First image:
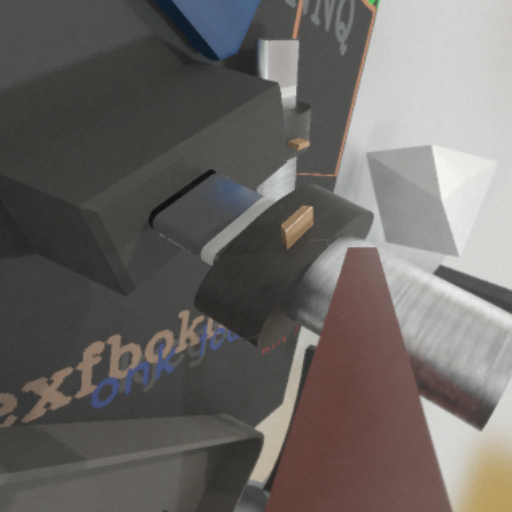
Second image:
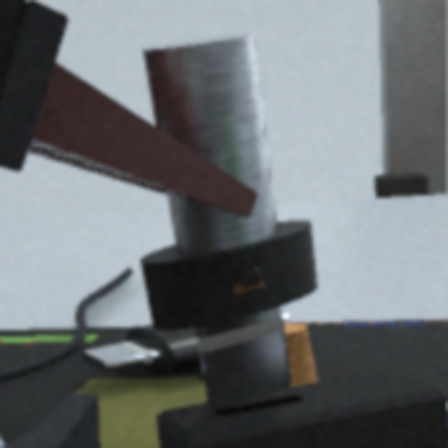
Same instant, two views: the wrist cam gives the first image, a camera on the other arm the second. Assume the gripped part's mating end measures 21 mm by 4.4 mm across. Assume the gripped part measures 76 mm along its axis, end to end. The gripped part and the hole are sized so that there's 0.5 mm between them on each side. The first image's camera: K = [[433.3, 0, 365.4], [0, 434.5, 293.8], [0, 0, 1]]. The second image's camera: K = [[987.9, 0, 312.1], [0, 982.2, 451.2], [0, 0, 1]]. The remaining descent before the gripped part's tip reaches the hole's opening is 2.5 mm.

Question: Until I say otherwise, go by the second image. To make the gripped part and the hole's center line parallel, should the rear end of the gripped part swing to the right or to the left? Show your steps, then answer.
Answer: Tip at (250, 395)
50 mm back along its center line: (219, 175)
If it were straight, that would be at (233, 171)
The difference has a component of 14.4 px to the left
At about 4.8 px/mm, that's 14.4 / 4.8 = 3.0 mm
Its rear end leans asin(3.0 / 50) = 3° that way, so its tip points to the right
Final answer: Right
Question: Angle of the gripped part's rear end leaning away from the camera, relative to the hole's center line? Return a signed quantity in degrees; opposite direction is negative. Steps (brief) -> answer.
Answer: If it were straight, the gripped part would be seen about 72° from end-on
It's seen about 67° from end-on
Its rear end leans 72 - 67 = 5° nearer to the camera, so its tip points further from the camera
Final answer: -5
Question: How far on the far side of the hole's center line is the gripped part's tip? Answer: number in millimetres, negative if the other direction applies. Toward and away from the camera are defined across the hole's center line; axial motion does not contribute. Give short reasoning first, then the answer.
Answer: The second image: tip at (250, 395), hole at (259, 405)
The first image: tip at (188, 201), hole at (185, 198)
Let g be the gap along the axis, d the offset away from the second image's camera, and s the offset to the right in the second image
s ≈ -1.7 mm
In the second image it looks 2.5 mm out along the axis: 0.95 g + 0.32 d = 2.5
In the first image it looks 0.4 mm across the axis (down is positive): -0.89 d - 0.45 s = 0.4
Solving: g = 2.5 mm, d = 0.4 mm
Final answer: 0.4
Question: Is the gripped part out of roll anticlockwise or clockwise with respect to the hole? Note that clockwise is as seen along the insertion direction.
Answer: Anticlockwise
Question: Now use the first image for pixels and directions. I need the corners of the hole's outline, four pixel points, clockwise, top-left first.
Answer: (146, 214), (214, 165), (219, 184), (154, 234)
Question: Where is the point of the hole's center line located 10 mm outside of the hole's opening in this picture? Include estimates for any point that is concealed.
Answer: (221, 211)
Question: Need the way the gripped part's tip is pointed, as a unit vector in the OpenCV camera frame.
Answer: [-0.85, -0.46, 0.27]
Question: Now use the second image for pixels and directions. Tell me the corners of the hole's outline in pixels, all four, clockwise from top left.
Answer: (210, 410), (297, 394), (306, 400), (218, 417)
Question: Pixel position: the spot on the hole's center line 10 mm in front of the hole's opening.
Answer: (255, 363)
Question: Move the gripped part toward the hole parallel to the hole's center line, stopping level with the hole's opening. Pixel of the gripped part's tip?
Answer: (251, 405)
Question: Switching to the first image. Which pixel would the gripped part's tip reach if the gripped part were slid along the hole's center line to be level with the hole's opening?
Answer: (179, 197)
